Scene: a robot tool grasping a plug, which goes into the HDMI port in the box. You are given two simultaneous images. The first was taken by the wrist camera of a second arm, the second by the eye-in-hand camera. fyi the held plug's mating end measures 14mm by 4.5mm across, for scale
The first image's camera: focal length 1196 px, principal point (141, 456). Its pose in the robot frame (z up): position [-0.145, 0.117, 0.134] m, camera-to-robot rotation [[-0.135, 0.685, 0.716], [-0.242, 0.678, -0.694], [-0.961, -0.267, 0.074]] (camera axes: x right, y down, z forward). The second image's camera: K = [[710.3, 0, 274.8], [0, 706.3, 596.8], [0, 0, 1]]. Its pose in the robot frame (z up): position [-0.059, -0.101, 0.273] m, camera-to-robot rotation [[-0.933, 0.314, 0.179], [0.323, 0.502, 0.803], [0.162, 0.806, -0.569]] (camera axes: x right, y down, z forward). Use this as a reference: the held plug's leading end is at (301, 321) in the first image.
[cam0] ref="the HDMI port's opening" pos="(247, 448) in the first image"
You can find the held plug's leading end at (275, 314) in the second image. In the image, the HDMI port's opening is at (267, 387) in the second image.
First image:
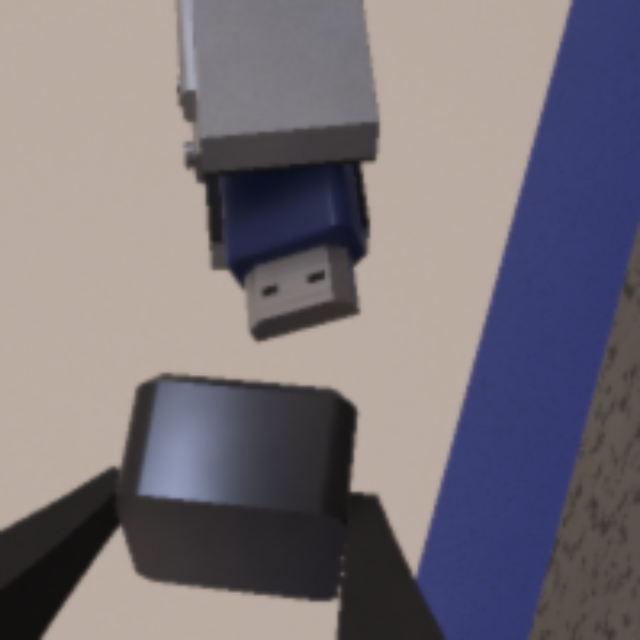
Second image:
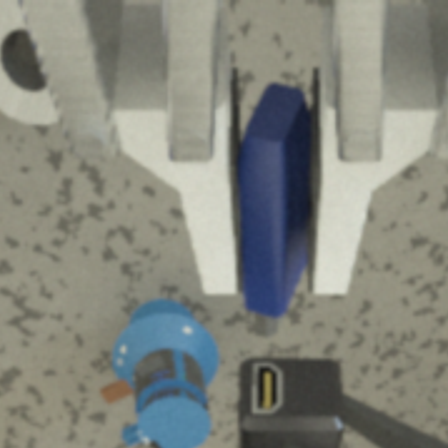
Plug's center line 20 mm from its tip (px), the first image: (288, 197)
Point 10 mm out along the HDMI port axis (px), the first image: (257, 377)
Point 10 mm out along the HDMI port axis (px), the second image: (267, 355)
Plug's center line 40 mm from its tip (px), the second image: (275, 154)
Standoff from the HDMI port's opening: 17.9 mm
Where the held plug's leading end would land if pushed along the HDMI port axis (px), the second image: (274, 374)
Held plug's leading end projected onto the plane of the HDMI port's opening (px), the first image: (285, 446)
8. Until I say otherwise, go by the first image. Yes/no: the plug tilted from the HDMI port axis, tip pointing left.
No
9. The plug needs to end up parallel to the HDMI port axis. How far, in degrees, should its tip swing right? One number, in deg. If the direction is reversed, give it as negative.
-11
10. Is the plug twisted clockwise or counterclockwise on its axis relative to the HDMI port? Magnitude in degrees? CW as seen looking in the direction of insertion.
Clockwise, 20 degrees
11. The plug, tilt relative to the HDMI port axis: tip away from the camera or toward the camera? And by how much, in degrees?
Toward, 2 degrees
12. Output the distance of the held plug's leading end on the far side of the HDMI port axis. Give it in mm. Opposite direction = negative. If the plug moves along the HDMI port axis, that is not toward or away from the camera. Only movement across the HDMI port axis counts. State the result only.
-2.0
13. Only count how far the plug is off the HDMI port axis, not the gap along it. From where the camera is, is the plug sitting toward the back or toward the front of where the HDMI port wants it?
front
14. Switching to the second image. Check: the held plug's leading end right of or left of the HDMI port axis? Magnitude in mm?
Right, 1.6 mm
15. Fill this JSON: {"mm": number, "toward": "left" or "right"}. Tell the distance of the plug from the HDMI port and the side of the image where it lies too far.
{"mm": 1.6, "toward": "right"}
